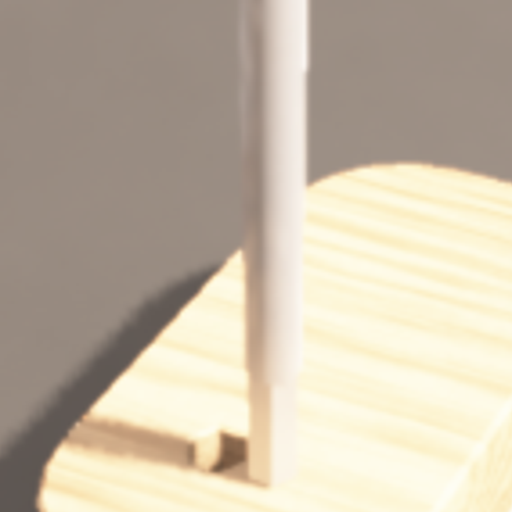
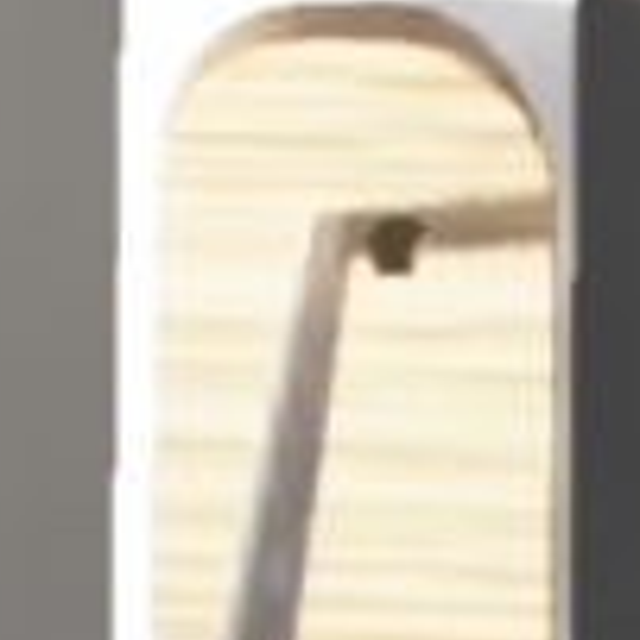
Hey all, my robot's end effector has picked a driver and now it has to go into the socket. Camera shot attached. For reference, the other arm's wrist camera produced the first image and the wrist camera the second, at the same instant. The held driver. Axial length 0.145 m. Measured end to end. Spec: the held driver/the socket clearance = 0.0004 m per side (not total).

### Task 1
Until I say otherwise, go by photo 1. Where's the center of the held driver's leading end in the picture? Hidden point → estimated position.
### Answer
[273, 469]

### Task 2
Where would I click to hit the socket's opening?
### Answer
[217, 448]

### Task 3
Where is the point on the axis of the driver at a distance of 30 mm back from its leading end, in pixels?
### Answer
[272, 124]

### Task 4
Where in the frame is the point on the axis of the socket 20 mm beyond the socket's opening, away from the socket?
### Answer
[186, 223]

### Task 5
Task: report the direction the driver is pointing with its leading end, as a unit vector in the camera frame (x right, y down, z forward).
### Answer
[-0.10, 0.75, 0.66]

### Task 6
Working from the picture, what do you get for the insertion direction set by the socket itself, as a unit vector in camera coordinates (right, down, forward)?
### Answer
[-0.01, 0.78, 0.63]

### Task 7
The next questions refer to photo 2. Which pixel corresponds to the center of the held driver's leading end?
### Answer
[327, 237]

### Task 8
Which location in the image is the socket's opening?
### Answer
[398, 247]

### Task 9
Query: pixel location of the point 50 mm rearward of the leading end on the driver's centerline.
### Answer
[266, 583]

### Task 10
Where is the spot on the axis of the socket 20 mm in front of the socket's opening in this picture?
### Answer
[418, 363]

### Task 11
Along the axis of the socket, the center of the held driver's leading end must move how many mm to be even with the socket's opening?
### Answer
0 mm

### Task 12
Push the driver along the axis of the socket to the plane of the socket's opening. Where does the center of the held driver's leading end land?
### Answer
[327, 235]

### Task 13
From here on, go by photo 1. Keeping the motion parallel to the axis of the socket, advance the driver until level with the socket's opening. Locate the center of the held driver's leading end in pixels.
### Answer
[273, 472]

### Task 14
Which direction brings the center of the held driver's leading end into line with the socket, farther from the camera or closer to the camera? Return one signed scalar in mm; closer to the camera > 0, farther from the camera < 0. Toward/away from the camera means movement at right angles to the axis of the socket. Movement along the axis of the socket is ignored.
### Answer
-3

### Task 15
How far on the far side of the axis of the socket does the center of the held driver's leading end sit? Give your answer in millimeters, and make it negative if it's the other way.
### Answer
-3

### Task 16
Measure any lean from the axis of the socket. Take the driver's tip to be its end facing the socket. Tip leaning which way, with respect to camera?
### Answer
Away from the camera.

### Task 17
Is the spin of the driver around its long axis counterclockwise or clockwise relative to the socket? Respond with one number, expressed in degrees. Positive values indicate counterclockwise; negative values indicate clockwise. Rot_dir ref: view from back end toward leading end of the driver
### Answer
-1

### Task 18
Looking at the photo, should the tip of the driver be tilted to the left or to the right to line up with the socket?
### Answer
To the right.

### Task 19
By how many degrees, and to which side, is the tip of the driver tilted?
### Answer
5° to the left

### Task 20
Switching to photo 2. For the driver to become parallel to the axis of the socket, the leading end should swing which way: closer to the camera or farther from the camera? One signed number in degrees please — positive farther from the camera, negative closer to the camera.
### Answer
-1
